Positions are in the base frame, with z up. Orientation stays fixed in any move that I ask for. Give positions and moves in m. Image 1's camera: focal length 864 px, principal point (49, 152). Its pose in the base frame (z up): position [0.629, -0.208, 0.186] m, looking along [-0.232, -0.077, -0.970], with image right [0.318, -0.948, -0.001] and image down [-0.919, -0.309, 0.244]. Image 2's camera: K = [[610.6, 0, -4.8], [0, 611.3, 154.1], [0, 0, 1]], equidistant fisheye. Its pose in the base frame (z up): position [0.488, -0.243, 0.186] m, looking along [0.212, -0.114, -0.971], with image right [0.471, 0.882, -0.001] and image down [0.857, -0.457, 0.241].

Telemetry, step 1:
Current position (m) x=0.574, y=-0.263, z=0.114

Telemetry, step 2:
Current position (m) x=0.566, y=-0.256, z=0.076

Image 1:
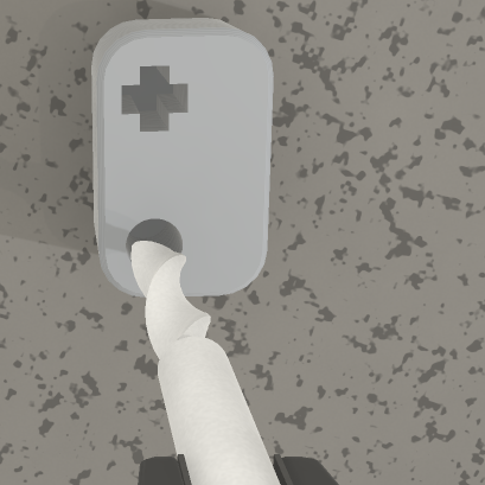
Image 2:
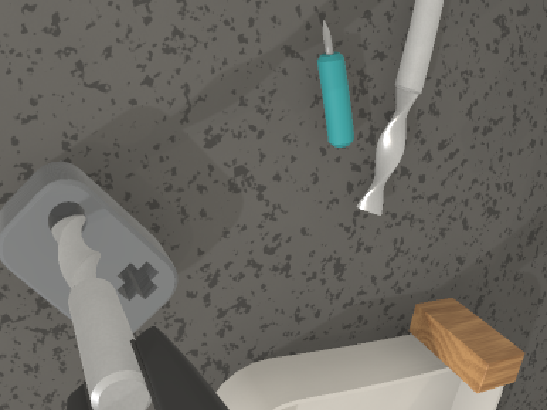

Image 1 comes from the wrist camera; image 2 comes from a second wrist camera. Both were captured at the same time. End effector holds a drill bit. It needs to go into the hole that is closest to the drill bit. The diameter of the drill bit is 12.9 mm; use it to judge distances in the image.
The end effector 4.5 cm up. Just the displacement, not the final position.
x=0.000, y=0.000, z=0.045

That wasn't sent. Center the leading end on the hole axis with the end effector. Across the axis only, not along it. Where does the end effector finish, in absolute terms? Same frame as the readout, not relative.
x=0.566, y=-0.256, z=0.076

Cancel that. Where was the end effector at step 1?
x=0.574, y=-0.263, z=0.114
